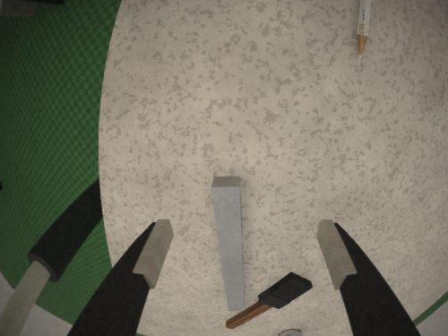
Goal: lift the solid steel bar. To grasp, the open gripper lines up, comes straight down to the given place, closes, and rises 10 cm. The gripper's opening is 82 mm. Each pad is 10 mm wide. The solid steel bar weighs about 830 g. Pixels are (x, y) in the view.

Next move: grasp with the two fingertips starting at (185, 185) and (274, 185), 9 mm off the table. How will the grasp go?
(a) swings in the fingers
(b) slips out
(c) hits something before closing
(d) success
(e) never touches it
a
